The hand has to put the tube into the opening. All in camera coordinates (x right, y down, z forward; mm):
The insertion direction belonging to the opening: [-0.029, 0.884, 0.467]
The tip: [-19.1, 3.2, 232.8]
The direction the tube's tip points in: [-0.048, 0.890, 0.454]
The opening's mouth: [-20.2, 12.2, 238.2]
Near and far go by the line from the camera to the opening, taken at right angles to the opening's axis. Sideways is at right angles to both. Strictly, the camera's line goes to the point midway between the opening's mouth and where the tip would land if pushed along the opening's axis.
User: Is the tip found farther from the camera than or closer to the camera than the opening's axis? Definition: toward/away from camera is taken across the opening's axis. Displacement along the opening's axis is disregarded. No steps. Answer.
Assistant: Closer

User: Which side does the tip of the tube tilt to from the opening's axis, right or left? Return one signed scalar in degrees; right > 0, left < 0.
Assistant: -1

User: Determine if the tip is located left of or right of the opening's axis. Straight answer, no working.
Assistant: Right

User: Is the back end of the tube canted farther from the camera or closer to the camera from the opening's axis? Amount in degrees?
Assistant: Farther, 1 degree
